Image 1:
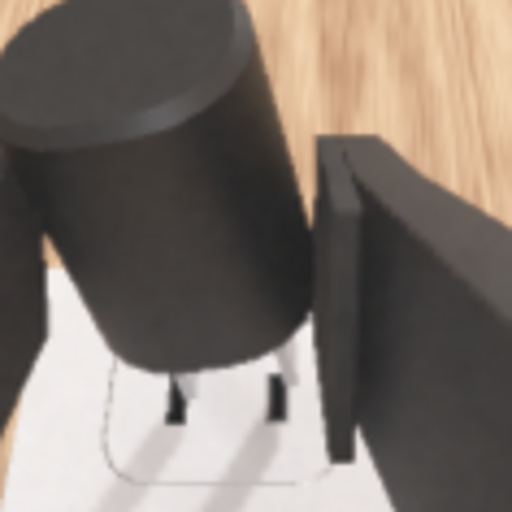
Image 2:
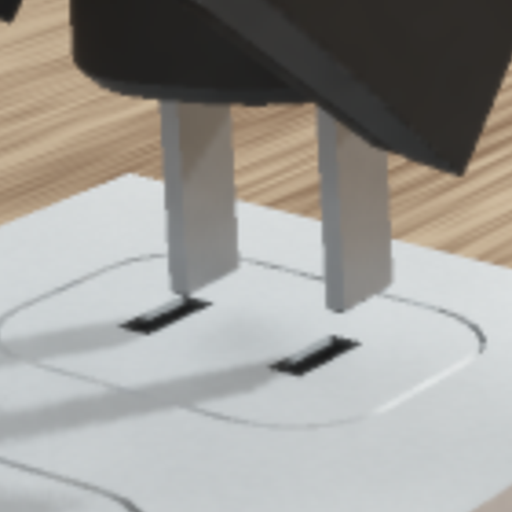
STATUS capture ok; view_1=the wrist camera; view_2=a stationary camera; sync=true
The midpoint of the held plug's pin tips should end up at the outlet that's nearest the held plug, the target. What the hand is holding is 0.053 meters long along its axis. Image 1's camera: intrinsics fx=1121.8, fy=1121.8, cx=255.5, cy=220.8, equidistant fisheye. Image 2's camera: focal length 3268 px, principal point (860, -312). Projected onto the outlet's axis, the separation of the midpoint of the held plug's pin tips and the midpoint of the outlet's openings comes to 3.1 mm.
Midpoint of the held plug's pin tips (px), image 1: (242, 374)
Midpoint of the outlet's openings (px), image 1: (227, 399)
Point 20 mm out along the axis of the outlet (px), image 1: (204, 301)
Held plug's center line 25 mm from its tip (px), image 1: (189, 243)
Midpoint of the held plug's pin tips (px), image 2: (282, 292)
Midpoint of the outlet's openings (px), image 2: (239, 334)
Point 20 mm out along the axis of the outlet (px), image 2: (251, 56)
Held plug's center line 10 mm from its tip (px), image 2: (274, 151)
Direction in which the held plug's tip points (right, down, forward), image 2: [0.03, 0.99, 0.12]
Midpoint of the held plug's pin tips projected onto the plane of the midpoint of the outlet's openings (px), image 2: (280, 334)
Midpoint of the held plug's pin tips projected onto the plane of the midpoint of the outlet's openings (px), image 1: (245, 388)
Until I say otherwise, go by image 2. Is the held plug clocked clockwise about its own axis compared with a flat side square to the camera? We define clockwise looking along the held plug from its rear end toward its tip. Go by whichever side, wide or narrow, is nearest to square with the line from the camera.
Yes
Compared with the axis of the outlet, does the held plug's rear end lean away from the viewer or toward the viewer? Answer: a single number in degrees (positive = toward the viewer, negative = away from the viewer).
-4
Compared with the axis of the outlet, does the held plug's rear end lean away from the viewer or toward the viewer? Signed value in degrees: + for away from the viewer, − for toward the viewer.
+4
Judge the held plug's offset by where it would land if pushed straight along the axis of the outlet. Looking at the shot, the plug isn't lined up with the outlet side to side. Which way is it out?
Right
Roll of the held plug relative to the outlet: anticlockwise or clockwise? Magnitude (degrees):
3° anticlockwise
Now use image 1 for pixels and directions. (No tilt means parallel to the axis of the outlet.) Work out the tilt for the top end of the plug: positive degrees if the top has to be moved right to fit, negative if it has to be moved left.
+6°
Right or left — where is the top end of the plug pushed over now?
It is pushed over to the left.
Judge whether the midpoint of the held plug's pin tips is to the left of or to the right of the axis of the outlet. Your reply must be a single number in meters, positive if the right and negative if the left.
+0.0025
